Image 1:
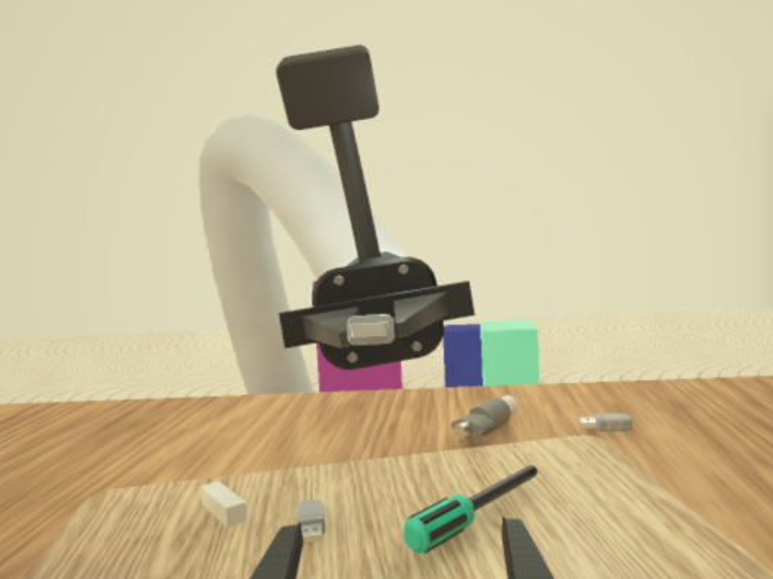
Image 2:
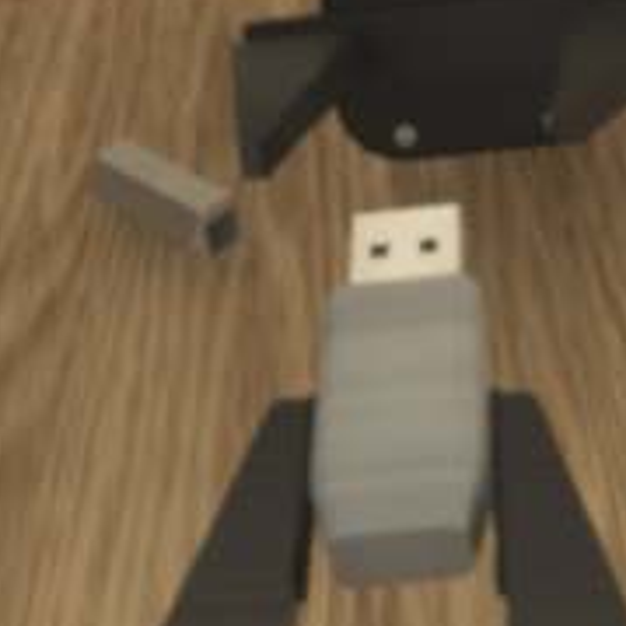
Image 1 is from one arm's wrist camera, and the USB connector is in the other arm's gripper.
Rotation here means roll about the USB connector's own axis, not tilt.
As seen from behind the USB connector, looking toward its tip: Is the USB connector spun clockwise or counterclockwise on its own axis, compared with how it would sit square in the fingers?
counterclockwise

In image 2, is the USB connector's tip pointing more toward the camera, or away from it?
away
